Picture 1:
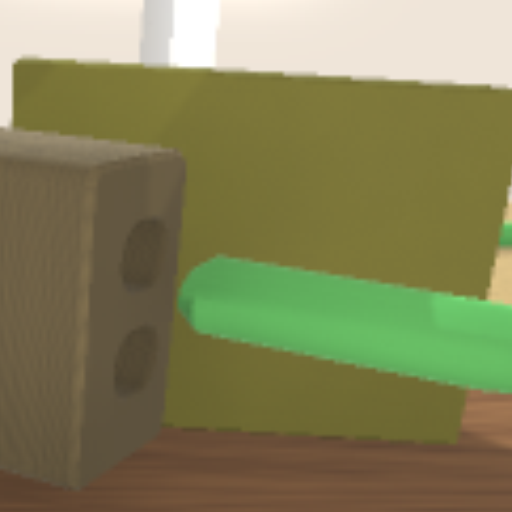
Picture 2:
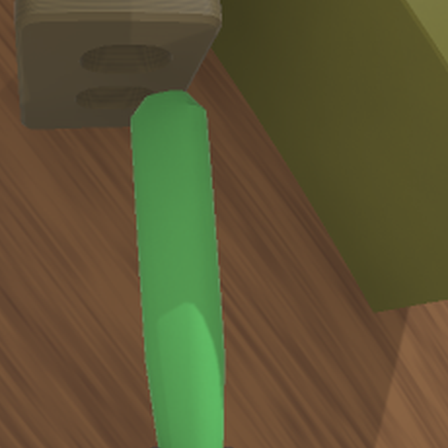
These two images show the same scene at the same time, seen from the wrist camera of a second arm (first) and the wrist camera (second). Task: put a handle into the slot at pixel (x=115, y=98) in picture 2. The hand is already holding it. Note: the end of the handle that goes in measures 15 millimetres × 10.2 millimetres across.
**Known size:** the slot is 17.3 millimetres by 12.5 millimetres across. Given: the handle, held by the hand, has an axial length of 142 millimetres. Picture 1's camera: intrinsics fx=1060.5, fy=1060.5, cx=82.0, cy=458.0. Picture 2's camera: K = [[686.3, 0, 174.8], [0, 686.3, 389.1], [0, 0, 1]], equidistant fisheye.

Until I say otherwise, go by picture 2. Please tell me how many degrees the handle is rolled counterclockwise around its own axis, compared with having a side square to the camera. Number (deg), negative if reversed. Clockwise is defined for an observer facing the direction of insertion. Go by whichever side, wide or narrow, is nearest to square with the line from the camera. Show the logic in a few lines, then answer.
Across its leading end, its midline runs from [145, 102] to [188, 93]
Square to the camera, that would run from [143, 99] to [189, 96]
So it's rolled about 20° counterclockwise
Final answer: 20
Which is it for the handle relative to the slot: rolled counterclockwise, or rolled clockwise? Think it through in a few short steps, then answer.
Across its leading end, its midline runs from [145, 102] to [188, 93]
Matched to the slot, that would run from [143, 97] to [189, 98]
So it's rolled about 31° counterclockwise
Final answer: counterclockwise
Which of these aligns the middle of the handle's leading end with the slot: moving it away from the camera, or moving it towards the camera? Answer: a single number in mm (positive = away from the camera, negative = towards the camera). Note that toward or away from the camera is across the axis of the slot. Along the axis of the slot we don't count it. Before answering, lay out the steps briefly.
Picture 2: leading end at [166, 97], slot at [115, 98]
Picture 1: leading end at [188, 290], slot at [136, 361]
Let g be the gap along the axis, d the offset away from picture 2's camera, and s the offset to the right in picture 2
s ≈ 10.4 mm
In picture 2 it looks 0.5 mm out along the axis: 0.92 g + 0.39 d - 0.01 s = 0.5
In picture 1 it looks -14.1 mm across the axis (down is positive): 0.88 d - 0.48 s = -14.1
Solving: g = 5.0 mm, d = -10.4 mm
Final answer: 10.4
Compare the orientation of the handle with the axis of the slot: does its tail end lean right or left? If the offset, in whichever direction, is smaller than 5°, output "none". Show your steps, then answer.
Leading end at [166, 97]
50 mm back along its center line: [184, 352]
If it were straight, that would be at [184, 352]
The difference has a component of 0.0 px right
At about 5.4 px/mm, that's 0.0 / 5.4 = 0.0 mm
Its tail end leans asin(0.0 / 50) = 0° that way
Final answer: none
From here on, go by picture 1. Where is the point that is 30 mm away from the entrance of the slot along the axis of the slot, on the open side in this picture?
[299, 397]
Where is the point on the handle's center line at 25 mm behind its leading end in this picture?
[326, 315]
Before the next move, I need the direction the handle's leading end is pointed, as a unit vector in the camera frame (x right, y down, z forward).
[-0.87, -0.24, 0.43]
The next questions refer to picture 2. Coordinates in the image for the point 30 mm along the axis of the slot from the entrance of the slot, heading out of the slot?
[122, 234]
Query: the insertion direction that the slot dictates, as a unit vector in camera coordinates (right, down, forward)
[-0.07, -1.00, -0.03]
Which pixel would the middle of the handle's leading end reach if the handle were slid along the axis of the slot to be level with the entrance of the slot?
[165, 75]
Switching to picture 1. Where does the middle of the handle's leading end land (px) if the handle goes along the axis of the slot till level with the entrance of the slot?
[163, 285]
